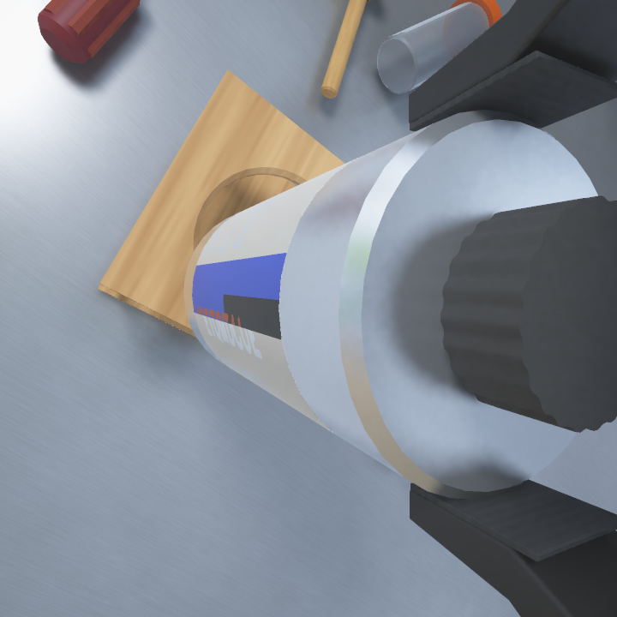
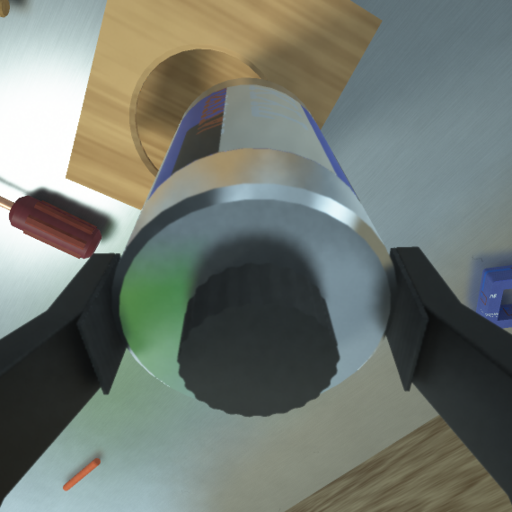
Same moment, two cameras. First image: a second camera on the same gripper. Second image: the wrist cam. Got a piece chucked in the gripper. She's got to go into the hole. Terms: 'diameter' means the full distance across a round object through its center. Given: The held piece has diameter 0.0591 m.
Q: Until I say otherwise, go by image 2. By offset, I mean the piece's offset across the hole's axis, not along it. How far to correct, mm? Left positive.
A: 18.9 mm
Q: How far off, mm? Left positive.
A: -18.9 mm
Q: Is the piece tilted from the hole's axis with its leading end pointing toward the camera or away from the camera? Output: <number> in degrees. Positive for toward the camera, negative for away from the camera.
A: -1
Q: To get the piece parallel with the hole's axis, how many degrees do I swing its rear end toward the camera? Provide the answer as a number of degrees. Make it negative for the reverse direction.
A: -1
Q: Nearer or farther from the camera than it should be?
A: farther
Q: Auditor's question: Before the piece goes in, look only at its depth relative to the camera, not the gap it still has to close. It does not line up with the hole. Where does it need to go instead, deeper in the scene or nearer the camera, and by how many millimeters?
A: Nearer the camera, 1.8 mm
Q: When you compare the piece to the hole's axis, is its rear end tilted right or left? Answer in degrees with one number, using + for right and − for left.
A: 3
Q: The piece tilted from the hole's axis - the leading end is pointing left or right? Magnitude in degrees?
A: left, 3°
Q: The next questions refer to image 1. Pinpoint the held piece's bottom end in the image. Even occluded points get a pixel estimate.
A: (265,292)
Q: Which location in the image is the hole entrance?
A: (275,249)
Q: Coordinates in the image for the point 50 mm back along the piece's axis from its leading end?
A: (334,297)
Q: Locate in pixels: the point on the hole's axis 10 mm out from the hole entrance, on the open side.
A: (286,246)
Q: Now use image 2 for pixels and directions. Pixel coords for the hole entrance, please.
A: (206,130)
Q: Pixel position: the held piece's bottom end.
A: (248,155)
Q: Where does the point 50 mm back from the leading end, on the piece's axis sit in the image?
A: (251,208)
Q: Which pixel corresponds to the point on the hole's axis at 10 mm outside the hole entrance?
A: (203,137)
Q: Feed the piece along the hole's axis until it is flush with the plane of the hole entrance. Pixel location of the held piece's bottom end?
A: (249,148)
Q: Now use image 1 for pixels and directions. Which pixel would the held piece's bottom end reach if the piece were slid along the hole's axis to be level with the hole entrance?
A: (256,293)
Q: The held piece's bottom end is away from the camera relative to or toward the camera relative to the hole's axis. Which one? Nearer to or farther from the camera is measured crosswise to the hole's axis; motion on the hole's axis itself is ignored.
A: toward
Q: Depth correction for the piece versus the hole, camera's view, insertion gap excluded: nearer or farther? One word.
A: farther
